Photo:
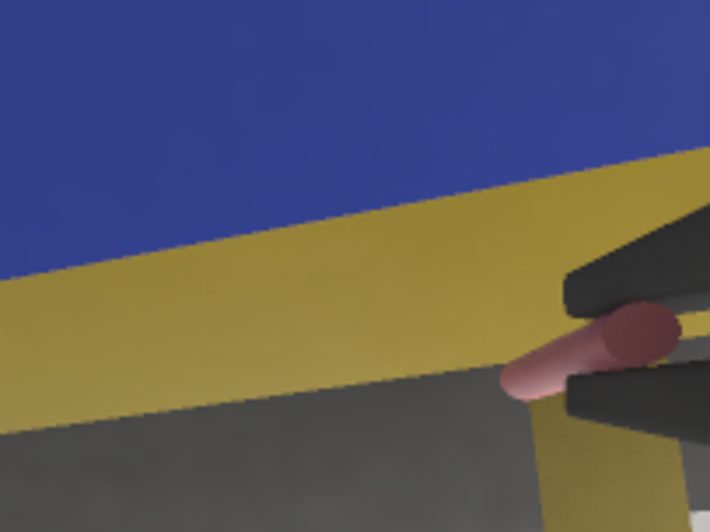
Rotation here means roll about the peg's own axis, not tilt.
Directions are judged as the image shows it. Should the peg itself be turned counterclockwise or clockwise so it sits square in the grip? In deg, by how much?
10 degrees clockwise
